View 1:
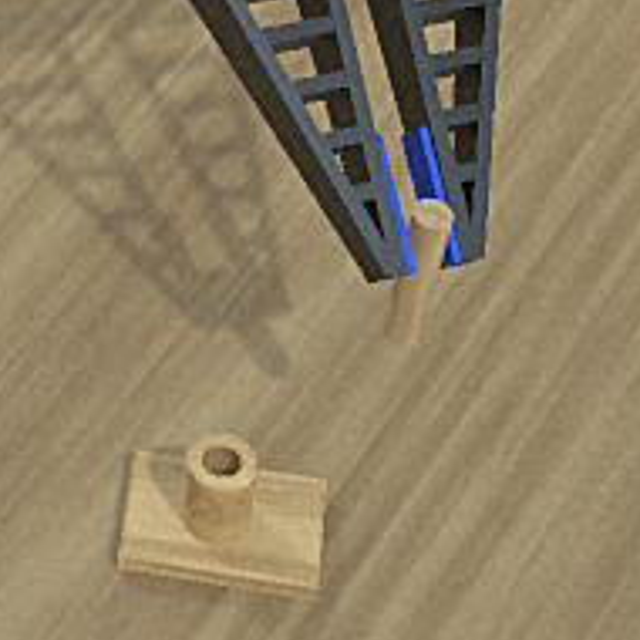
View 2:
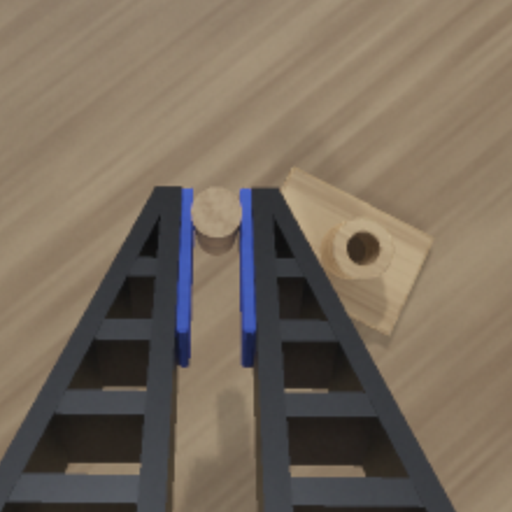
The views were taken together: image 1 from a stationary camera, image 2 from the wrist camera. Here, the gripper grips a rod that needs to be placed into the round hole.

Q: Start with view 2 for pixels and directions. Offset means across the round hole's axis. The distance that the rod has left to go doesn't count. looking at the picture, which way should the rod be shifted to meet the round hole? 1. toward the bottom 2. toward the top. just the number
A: 1

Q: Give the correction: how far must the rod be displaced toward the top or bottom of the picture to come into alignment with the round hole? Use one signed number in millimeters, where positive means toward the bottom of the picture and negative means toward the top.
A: +1.3 mm

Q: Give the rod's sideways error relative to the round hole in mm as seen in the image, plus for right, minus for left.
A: -31.9 mm

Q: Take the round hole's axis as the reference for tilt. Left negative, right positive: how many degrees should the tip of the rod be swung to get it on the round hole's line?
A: -1.6°

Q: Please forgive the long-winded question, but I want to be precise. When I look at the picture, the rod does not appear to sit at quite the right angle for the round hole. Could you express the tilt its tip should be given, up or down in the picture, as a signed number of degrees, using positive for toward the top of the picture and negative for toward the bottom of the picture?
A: +3.0°
